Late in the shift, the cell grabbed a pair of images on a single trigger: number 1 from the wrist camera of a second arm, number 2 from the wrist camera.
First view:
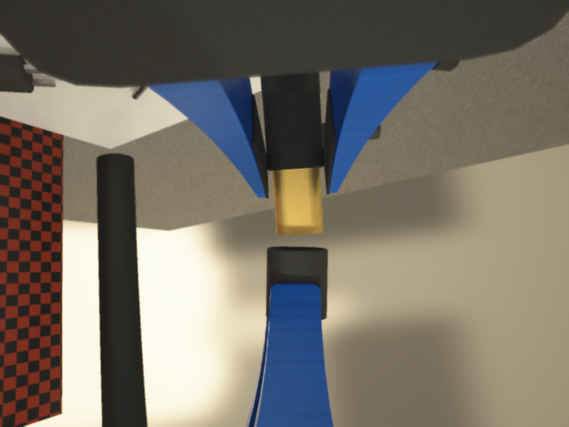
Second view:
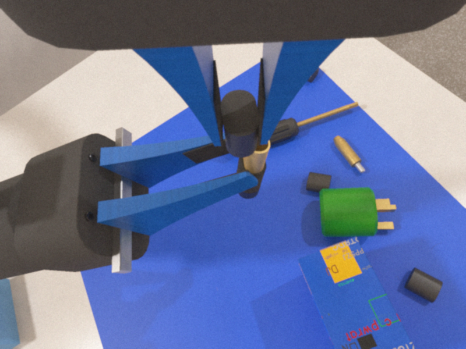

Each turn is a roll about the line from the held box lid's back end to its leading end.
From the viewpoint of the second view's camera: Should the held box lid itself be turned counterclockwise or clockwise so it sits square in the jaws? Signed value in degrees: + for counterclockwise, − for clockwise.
-6

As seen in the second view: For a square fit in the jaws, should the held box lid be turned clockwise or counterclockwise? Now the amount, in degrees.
6° clockwise

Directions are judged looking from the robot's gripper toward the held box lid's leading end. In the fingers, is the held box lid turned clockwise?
No

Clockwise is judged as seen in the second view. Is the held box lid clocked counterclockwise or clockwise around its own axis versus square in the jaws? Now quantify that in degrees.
6° counterclockwise
